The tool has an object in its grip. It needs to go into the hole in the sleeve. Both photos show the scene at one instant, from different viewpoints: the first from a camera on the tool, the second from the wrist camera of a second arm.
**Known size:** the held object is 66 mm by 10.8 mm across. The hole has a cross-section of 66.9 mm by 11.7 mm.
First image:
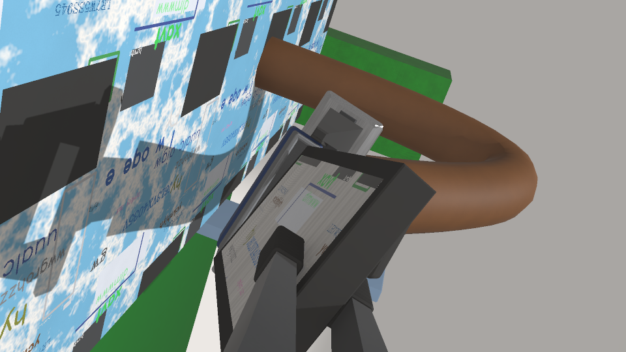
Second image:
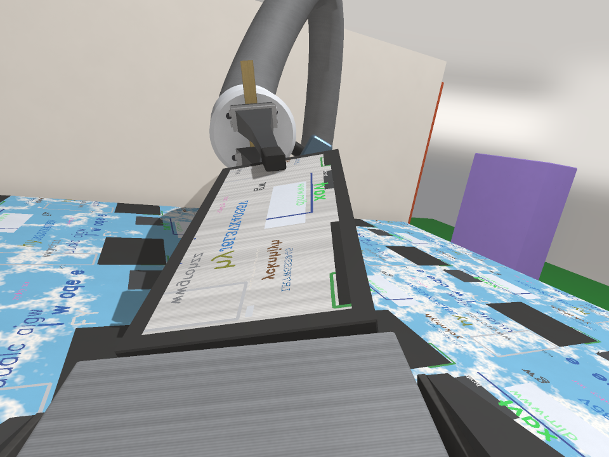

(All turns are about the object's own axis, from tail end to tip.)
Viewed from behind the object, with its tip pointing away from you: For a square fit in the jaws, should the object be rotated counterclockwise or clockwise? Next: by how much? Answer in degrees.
counterclockwise, 7 degrees
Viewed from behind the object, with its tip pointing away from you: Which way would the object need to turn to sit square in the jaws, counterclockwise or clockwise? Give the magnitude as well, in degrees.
counterclockwise, 7 degrees
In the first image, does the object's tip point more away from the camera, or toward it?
away
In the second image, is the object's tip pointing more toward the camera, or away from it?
toward
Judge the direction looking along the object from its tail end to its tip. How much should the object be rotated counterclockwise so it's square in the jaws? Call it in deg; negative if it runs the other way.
7
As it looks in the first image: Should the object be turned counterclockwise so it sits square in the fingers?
yes
